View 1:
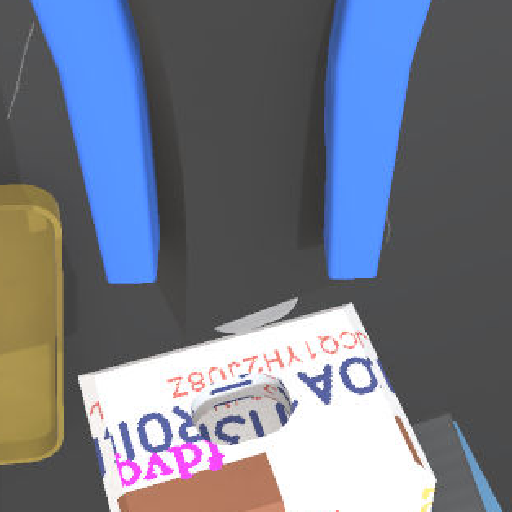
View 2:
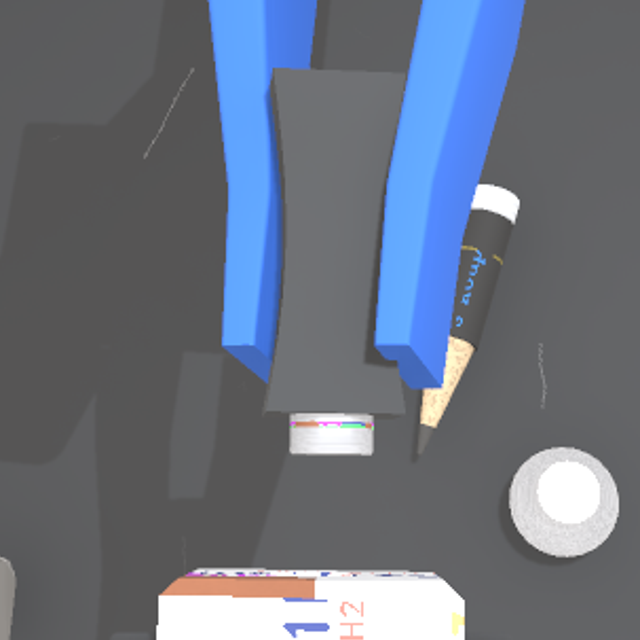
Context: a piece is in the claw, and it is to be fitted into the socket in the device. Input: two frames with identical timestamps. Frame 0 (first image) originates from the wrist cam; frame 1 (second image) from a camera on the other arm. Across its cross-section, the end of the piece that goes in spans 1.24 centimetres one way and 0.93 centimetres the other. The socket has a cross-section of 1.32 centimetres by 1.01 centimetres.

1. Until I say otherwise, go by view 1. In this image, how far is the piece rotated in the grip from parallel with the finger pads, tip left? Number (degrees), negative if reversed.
-1
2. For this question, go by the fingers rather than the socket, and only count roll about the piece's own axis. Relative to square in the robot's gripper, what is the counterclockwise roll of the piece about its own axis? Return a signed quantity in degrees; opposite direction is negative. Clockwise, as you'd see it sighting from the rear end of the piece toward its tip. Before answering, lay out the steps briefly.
Across its tip, its midline runs from (202, 315) to (291, 283)
Square in the fingers, that would run from (199, 301) to (295, 297)
So it's rolled about 23° counterclockwise
Final answer: +23
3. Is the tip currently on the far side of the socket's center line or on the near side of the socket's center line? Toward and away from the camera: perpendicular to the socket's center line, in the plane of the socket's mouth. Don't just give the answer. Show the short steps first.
View 1: tip at (247, 299), socket at (241, 408)
View 2: tip at (331, 454), socket at (310, 574)
Let g be the gap along the axis, d the offset away from view 1's camera, and s the offset to the right in view 1
s ≈ 1.8 mm
In view 1 it looks 13.0 mm out along the axis: 0.55 g + 0.83 d - 0.01 s = 13.0
In view 2 it looks 17.4 mm out along the axis: 1.0 g + 0.05 d - 0.01 s = 17.4
Solving: g = 17.2 mm, d = 4.3 mm
Final answer: far side
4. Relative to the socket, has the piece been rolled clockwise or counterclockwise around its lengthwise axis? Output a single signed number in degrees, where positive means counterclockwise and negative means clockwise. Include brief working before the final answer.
Across its tip, its midline runs from (202, 315) to (291, 283)
Matched to the socket, that would run from (200, 311) to (293, 287)
So it's rolled about 7° counterclockwise
Final answer: +7
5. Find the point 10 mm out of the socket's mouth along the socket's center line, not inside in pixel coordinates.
(237, 363)
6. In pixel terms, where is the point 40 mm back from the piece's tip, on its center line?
(229, 34)
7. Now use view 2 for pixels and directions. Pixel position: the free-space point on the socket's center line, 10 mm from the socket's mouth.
(311, 503)
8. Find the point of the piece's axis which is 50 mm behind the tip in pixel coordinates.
(334, 130)
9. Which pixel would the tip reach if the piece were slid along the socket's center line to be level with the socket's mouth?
(330, 573)
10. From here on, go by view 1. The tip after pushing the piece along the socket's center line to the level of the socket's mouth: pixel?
(252, 380)
